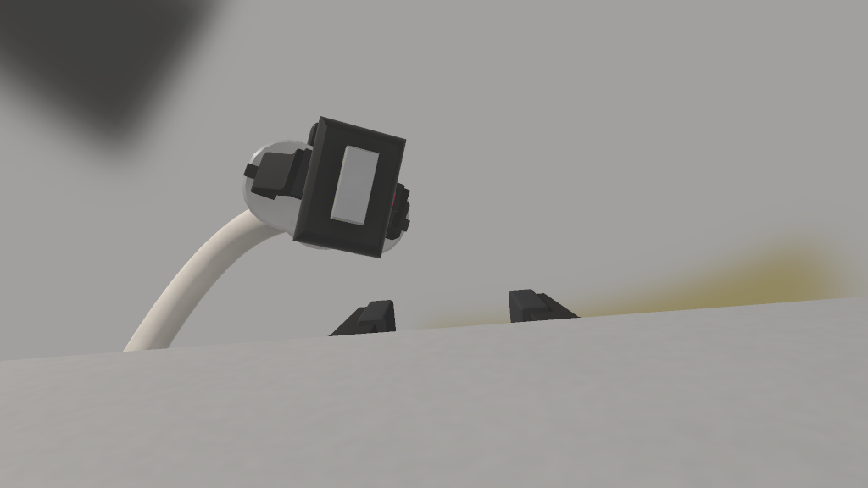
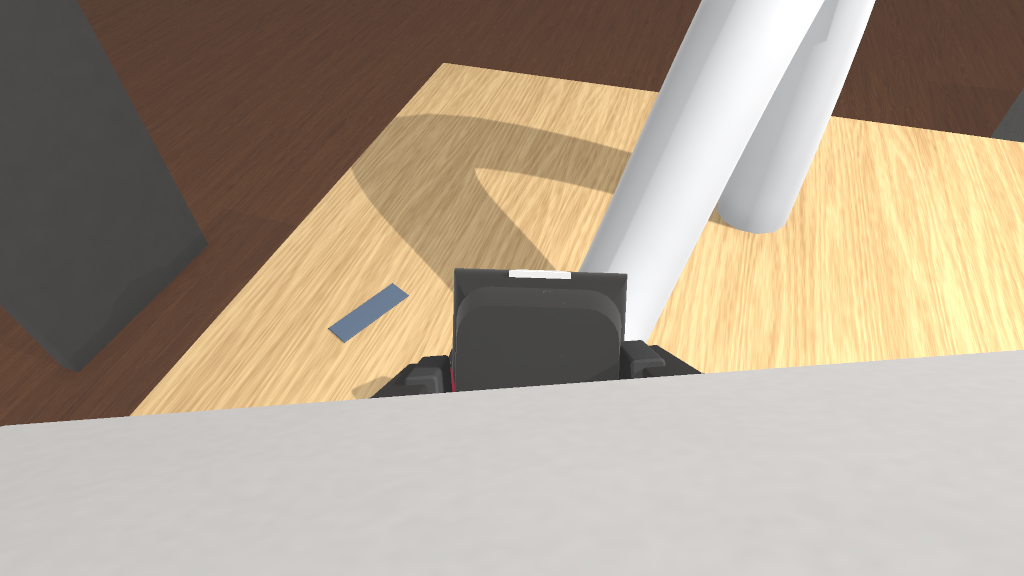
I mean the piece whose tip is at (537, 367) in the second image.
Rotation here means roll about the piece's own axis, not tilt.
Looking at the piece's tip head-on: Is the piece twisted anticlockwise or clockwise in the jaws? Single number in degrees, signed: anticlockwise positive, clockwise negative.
+6

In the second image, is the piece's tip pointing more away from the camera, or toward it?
Away
